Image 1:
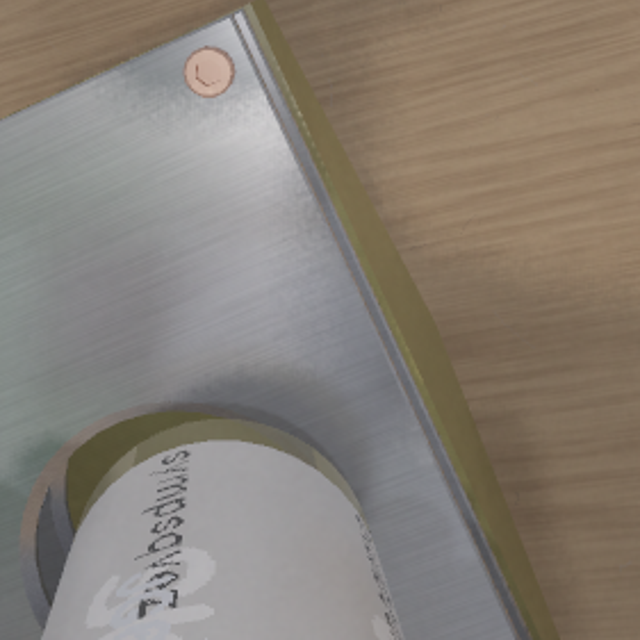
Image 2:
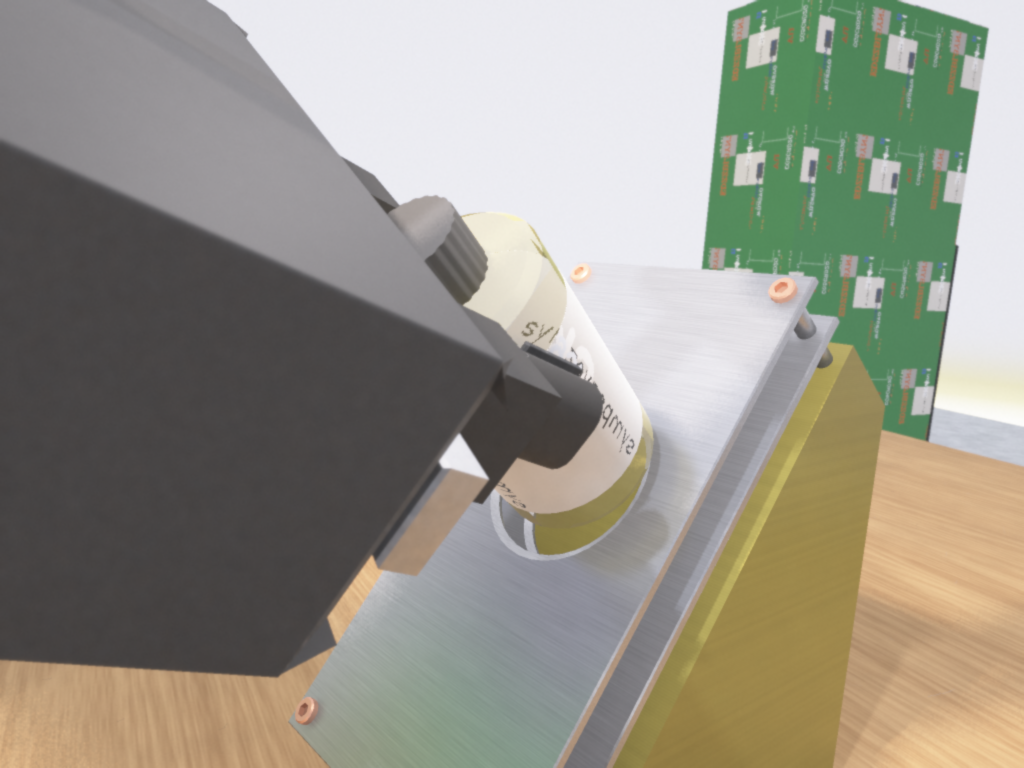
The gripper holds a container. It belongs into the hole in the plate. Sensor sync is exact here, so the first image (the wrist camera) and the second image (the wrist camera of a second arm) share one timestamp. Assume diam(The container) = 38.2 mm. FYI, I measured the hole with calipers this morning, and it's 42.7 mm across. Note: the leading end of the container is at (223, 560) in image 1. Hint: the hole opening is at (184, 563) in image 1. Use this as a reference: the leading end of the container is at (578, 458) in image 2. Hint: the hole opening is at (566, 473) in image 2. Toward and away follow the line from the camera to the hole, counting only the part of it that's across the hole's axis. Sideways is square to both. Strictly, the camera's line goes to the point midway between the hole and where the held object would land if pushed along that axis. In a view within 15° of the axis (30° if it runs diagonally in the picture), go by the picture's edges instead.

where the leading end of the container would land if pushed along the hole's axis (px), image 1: (228, 529)
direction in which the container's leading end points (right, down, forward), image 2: [0.44, 0.56, 0.70]
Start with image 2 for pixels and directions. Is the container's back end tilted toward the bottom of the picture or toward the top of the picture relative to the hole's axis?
up
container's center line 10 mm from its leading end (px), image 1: (223, 602)
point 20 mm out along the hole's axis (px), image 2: (521, 431)
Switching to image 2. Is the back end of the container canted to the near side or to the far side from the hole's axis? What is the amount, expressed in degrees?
7° to the near side
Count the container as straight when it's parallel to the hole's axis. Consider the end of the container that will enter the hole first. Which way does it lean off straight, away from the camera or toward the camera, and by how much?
Away from the camera, 7°
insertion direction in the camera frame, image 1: [0.11, -0.13, 0.99]
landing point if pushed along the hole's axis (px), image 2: (593, 472)
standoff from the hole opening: 7.1 mm
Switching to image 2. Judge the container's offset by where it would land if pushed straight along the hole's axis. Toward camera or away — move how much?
6.7 mm away from the camera.
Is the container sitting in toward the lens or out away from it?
in
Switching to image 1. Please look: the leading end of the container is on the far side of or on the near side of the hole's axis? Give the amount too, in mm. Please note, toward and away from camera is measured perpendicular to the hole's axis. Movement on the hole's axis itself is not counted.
6.4 mm to the near side
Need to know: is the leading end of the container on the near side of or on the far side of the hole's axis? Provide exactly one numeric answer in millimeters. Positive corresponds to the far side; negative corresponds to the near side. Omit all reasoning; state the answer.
-6.4
